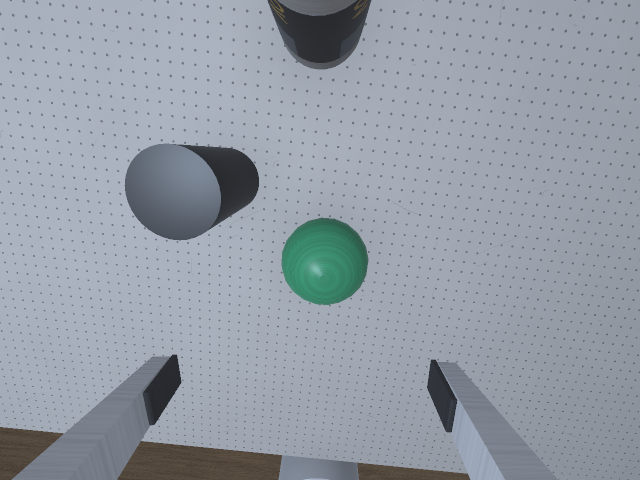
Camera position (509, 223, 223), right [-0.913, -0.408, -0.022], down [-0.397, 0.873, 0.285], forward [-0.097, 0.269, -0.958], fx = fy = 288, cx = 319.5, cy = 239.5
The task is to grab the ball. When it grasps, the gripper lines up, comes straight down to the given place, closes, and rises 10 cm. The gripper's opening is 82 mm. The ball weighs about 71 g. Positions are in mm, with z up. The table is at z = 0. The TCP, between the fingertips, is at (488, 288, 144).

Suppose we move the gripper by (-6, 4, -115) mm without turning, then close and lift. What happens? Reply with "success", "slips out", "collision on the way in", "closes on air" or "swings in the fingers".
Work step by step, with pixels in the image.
Open fingertips: (264, 261) and (378, 263)
Their height above the table: 30 mm
Way in: clear.
The fingers overlap it by 32 mm from their tips.
Width at the pads: 60 mm
Once gripped, the pads press on it head-on.
Weight: about 71 g
Center of mass: (324, 261), 1 mm horizontally from the middle of where it's gripped
The pads can hold that.
Answer: success

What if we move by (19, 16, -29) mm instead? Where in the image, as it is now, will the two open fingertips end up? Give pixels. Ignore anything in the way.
(160, 333) and (348, 336)

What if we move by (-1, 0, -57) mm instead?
(235, 292) and (393, 295)

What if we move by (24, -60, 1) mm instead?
(154, 169) and (466, 171)

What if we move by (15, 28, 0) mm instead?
(117, 412) and (349, 418)

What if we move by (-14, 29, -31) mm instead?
(223, 376) and (399, 380)

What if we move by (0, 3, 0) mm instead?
(177, 375) and (423, 380)
